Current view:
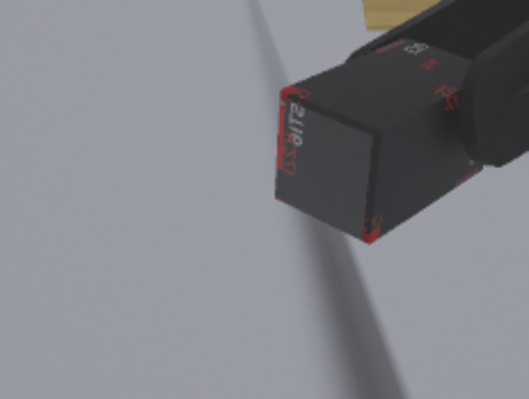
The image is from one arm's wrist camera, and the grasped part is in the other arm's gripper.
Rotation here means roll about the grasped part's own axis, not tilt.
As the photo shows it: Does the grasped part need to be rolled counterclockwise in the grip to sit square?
yes
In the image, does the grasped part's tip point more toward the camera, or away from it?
toward
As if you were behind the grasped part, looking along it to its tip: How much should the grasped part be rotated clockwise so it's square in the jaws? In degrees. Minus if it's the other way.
+15.3
